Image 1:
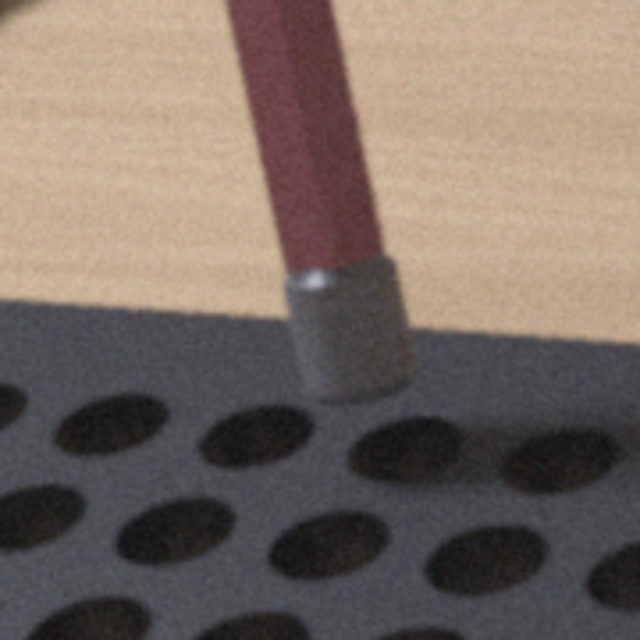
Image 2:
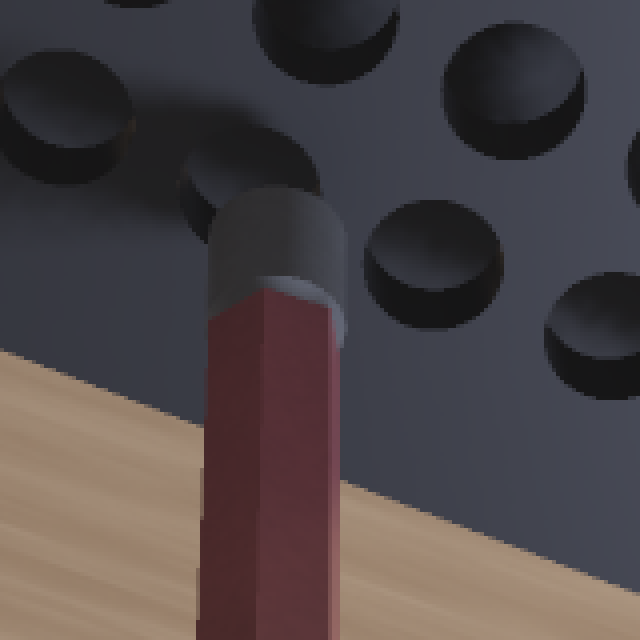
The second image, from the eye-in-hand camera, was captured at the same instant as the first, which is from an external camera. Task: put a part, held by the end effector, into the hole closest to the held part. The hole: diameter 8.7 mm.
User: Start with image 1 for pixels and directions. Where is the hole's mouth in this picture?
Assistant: (406, 448)
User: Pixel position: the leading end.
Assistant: (365, 393)
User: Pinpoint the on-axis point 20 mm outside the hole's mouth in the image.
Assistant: (343, 204)
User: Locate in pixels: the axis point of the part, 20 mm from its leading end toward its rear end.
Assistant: (305, 116)
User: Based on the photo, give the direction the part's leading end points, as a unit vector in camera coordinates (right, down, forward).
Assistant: [0.16, 0.95, 0.27]
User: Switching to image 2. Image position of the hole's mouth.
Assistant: (249, 192)
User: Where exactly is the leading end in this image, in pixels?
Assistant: (277, 228)
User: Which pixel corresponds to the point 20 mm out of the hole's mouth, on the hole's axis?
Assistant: (232, 327)
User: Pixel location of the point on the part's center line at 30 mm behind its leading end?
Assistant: (269, 592)
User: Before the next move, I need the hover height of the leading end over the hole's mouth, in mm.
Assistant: 4.8 mm
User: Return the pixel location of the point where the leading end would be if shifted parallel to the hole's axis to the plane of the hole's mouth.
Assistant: (280, 198)
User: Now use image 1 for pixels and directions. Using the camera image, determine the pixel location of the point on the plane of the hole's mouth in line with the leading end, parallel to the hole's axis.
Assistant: (380, 450)
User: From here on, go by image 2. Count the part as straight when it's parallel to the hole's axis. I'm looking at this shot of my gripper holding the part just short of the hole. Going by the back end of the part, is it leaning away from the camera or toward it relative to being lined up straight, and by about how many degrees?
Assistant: Away from the camera, 17°
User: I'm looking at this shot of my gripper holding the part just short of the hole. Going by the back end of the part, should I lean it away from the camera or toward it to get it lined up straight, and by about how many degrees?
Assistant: Toward the camera, 17°
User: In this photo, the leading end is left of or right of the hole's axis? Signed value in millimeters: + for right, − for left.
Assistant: +1.9
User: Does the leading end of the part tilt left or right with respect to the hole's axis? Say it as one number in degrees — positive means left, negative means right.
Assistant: +4
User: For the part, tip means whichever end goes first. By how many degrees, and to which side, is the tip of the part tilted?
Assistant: 4° to the left
